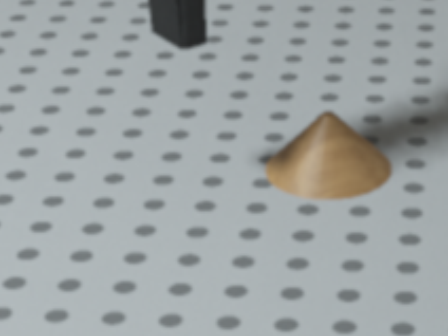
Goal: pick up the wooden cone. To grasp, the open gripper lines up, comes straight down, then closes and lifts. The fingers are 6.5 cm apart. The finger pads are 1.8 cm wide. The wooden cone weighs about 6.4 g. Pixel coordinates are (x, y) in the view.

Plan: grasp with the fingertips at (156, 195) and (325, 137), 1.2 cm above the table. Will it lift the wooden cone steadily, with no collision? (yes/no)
no
